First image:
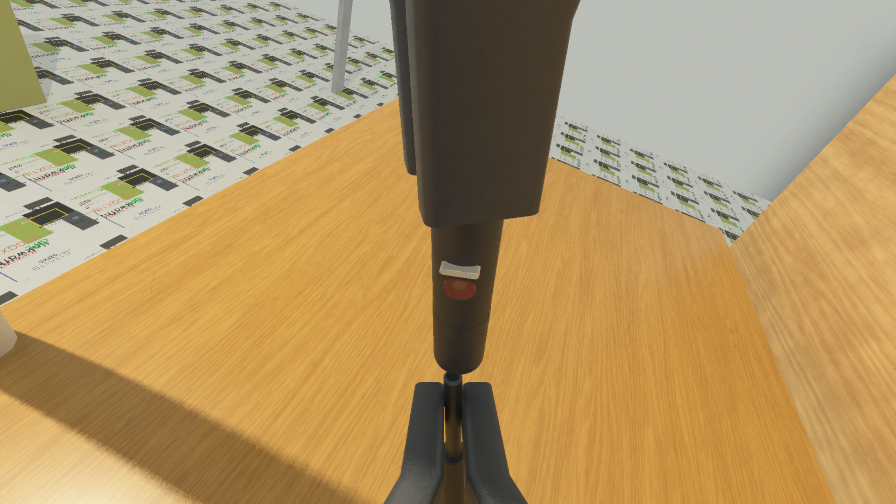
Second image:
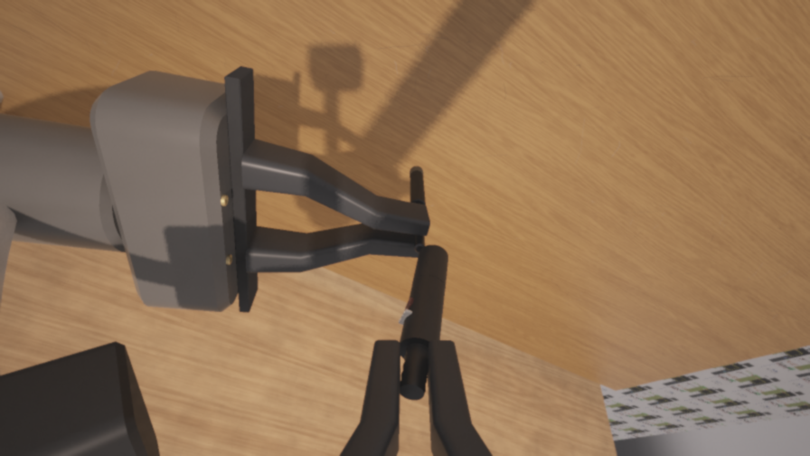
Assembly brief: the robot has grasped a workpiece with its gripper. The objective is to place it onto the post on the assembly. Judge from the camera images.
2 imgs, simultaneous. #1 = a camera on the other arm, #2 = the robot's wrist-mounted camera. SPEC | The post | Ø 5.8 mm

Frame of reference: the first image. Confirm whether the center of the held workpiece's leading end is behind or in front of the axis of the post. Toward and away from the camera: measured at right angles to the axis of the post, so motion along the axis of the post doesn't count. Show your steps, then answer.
The first image: leading end at (458, 351), post at (452, 375)
The second image: leading end at (433, 256), post at (419, 249)
Let g be the gap along the axis, d the offset away from the first image's camera, and s the offset to the right in the first image
s ≈ 1.8 mm
In the first image it looks 7.2 mm out along the axis: 0.58 g + 0.81 d - 0.01 s = 7.2
In the second image it looks 6.9 mm across the axis (right is positive): 0.96 d - 0.28 s = 6.9
Solving: g = 1.7 mm, d = 7.7 mm
=> behind
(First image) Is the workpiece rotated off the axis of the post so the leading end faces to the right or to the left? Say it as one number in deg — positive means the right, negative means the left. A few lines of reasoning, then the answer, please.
Leading end at (458, 351)
50 mm back along its center line: (465, 236)
If it were straight, that would be at (459, 215)
The difference has a component of 6.2 px to the right
At about 4.35 px/mm, that's 6.2 / 4.35 = 1.4 mm
Its back end leans asin(1.4 / 50) = 2° that way, so its leading end points to the left
=> -2
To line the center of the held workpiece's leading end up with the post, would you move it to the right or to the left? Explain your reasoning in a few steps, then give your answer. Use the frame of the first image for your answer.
Leading end at (458, 351), post at (452, 375)
Gap along the axis ≈ 1.6 mm
Pushed straight on, it lands at (458, 354)
Its miss has a component of 6.0 px to the right
Scale that way ≈ 3.24 px/mm
Offset = 6.0 / 3.24 = 1.9 mm
=> left
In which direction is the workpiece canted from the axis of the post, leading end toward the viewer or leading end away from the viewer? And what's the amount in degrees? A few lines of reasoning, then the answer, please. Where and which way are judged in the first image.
If it were straight, the workpiece would be seen about 39° from end-on
It's seen about 30° from end-on
Its back end leans 39 - 30 = 9° toward the viewer, so its leading end points away from the viewer
=> 9° away
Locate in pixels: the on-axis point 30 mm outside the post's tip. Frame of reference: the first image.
(452, 304)
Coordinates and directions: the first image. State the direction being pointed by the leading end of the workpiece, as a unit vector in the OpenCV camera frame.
[-0.01, 0.70, 0.72]
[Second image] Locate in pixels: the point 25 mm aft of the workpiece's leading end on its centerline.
(428, 288)
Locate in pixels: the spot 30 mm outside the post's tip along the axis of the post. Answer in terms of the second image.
(421, 288)
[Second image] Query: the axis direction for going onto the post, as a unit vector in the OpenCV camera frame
[0.01, -0.54, 0.84]
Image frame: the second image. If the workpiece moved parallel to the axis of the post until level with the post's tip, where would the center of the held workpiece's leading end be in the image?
(433, 254)
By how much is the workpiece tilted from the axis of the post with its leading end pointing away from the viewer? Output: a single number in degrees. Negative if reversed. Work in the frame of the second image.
1
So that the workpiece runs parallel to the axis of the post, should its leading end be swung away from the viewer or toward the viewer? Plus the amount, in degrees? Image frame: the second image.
1° toward
